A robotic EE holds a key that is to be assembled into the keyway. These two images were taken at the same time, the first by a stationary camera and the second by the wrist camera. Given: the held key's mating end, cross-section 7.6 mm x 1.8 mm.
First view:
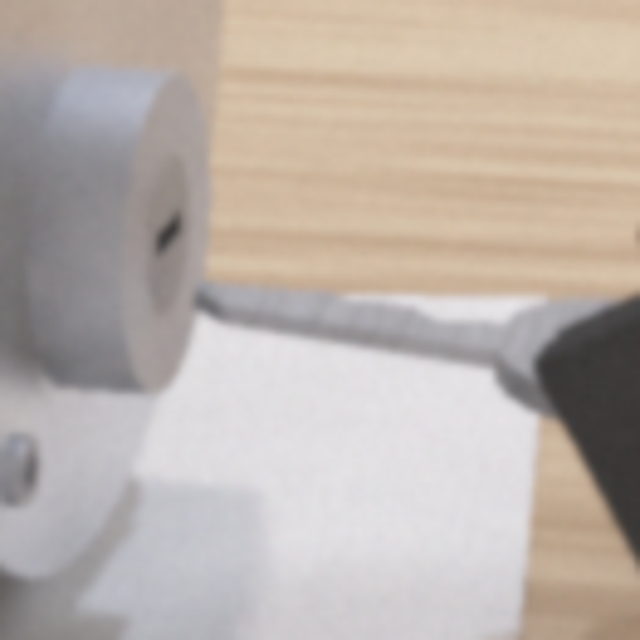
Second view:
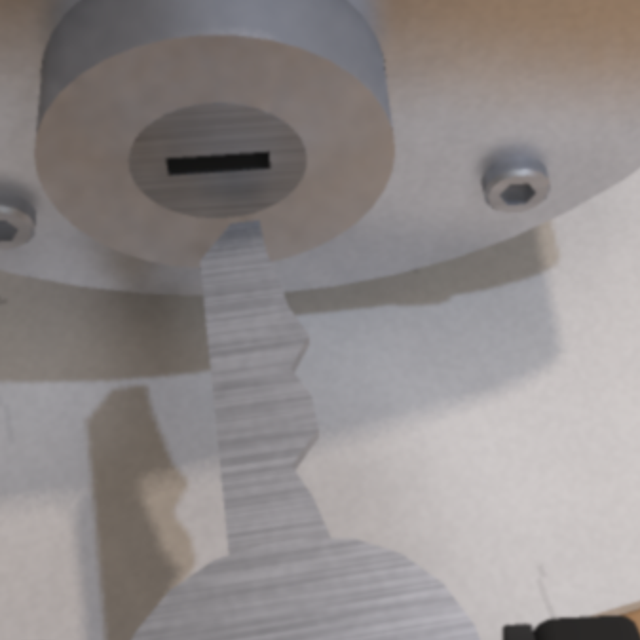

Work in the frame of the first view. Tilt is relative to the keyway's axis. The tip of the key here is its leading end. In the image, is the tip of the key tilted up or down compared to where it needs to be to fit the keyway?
up
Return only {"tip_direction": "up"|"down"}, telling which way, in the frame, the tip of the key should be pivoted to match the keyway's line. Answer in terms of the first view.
{"tip_direction": "down"}
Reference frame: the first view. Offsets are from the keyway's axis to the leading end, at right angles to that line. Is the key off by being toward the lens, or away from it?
Away from the lens, 3.5 mm.
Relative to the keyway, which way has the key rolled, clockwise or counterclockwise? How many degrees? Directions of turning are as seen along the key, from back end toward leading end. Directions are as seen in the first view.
0°
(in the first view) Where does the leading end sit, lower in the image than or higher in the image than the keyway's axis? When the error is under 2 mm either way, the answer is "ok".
lower
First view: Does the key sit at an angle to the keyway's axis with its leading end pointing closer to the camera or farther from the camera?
closer
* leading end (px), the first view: (196, 294)
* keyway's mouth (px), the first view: (168, 234)
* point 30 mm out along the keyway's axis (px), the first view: (513, 258)
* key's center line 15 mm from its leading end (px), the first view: (368, 323)
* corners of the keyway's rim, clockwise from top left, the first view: (180, 207), (181, 231), (155, 260), (155, 236)
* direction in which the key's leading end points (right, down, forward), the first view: [-0.99, -0.16, 0.05]
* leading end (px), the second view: (245, 227)
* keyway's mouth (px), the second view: (218, 163)
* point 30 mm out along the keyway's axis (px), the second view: (227, 523)
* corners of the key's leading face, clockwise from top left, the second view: (230, 223), (259, 219), (260, 231), (232, 235)
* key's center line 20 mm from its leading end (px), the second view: (274, 464)
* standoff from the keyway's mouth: 1.9 mm
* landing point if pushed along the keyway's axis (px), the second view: (245, 208)
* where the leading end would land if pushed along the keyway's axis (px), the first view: (174, 292)
